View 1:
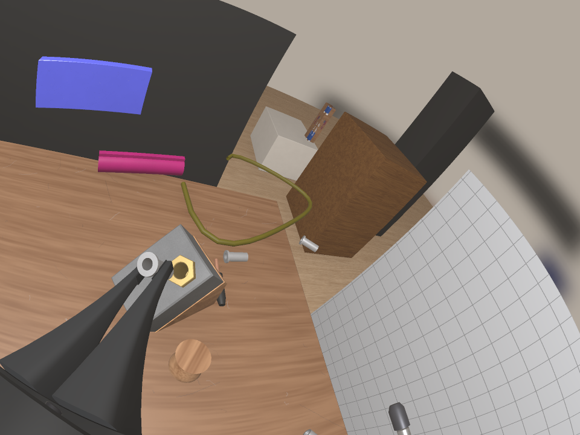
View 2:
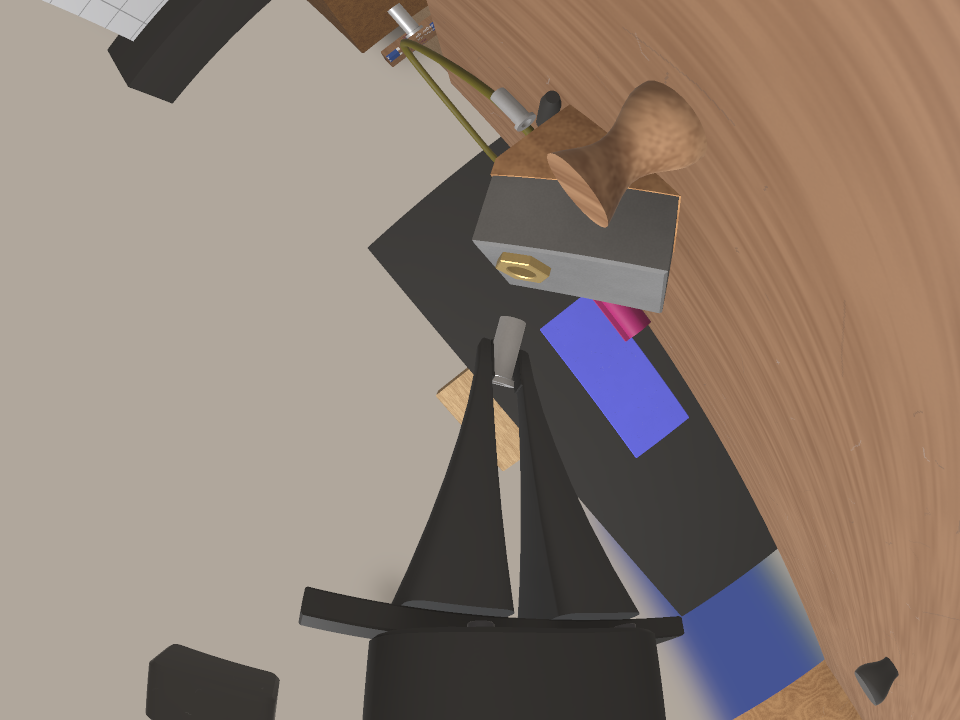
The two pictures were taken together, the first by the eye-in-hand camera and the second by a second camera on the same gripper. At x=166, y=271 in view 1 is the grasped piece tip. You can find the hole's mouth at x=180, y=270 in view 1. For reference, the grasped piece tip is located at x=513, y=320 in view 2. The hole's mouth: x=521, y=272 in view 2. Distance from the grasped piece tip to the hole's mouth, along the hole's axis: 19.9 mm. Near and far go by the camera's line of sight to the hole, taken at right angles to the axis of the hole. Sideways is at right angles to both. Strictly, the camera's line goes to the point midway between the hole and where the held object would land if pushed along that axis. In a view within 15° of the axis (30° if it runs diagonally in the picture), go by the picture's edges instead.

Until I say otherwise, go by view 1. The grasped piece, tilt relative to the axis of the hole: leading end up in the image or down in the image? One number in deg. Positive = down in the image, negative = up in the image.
-2
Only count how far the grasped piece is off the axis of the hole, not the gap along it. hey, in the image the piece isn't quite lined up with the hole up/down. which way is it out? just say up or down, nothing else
down
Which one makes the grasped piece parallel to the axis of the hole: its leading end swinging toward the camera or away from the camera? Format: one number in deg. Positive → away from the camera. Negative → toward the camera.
-1
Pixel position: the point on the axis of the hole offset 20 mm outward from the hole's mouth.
x=167, y=263
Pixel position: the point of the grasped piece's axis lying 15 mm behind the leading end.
x=154, y=267
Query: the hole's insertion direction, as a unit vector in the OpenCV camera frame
[0.00, 0.38, 0.92]
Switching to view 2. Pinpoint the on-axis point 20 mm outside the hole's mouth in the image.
x=507, y=321
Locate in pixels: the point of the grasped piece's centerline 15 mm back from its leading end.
x=502, y=359
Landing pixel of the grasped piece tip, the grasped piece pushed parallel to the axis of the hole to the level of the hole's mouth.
x=526, y=270
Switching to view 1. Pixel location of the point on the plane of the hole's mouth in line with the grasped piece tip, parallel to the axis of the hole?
x=179, y=277
